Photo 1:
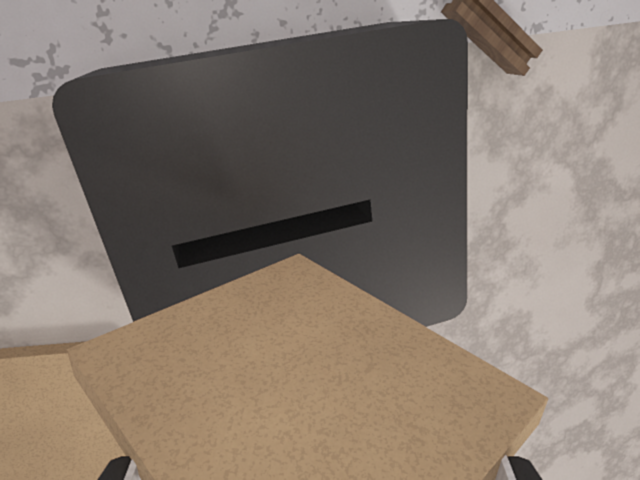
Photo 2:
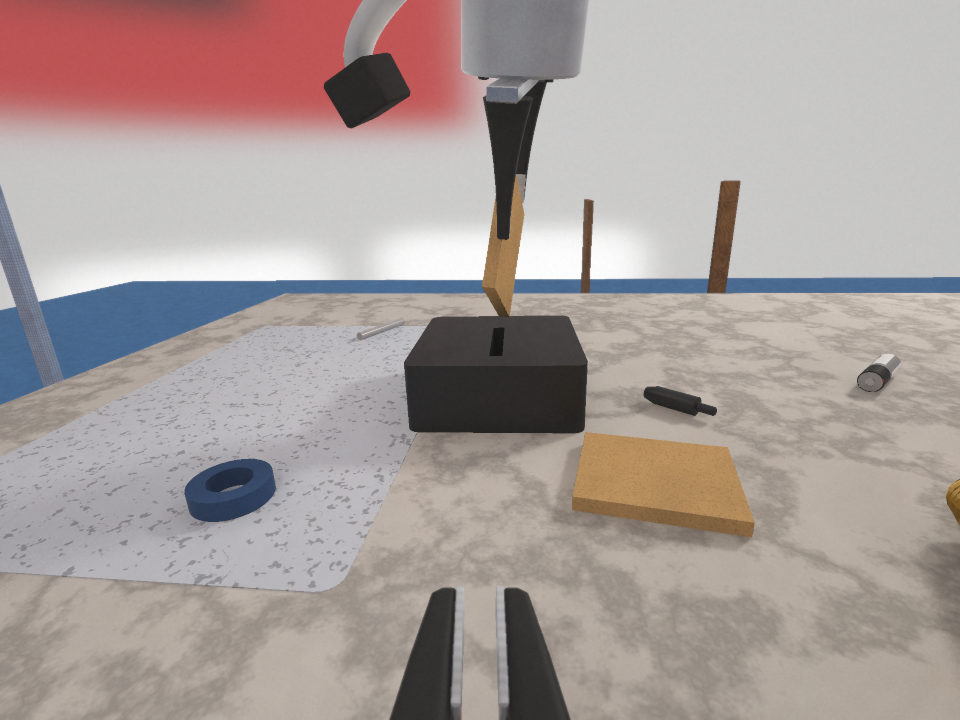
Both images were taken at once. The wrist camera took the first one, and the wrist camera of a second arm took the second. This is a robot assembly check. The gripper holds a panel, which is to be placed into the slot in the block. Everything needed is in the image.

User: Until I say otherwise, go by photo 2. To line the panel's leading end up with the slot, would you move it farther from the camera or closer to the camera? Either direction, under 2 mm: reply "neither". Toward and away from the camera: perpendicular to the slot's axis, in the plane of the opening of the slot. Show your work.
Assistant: Photo 2: leading end at [497, 303], slot at [497, 340]
Photo 1: leading end at [203, 304], slot at [277, 232]
Let g be the gap along the axis, d the offset away from photo 2's camera, and s the offset to the right in photo 2
s ≈ 0.0 mm
In photo 2 it looks 21.0 mm out along the axis: 0.96 g + 0.29 d = 21.0
In photo 1 it looks -23.5 mm across the axis (right is positive): 0.98 d - 0.19 s = -23.5
Solving: g = 29.1 mm, d = -24.0 mm
Answer: Farther

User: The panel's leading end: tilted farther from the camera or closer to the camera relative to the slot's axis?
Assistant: Closer

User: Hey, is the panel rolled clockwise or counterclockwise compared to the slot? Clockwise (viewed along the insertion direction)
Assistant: Clockwise
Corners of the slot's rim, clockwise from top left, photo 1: [171, 245], [370, 199], [372, 221], [178, 268]
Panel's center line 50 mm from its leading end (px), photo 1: [355, 434]
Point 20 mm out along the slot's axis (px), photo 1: [290, 261]
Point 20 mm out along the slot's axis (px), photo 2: [497, 309]
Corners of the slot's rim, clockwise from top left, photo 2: [493, 327], [504, 327], [502, 355], [489, 355]
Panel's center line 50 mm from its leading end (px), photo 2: [509, 221]
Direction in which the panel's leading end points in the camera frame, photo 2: [-0.15, 0.98, -0.14]
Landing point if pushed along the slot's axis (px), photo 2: [497, 352]
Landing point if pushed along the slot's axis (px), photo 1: [199, 254]
